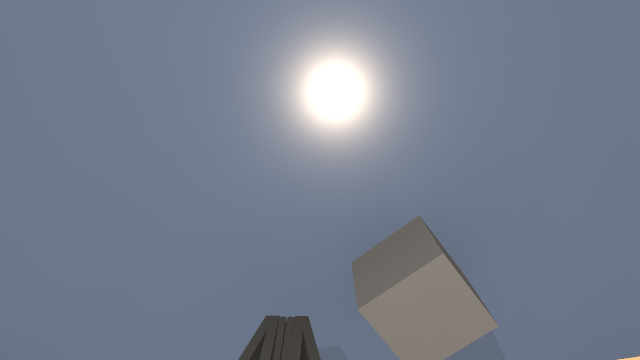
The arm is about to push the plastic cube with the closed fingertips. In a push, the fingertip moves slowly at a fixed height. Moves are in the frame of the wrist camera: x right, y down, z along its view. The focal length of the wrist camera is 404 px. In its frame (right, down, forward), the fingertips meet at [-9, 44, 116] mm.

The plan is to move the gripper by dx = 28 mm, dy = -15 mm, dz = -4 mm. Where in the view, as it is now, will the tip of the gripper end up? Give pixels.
[388, 286]

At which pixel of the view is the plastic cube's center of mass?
[417, 290]

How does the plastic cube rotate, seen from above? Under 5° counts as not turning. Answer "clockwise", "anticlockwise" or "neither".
clockwise
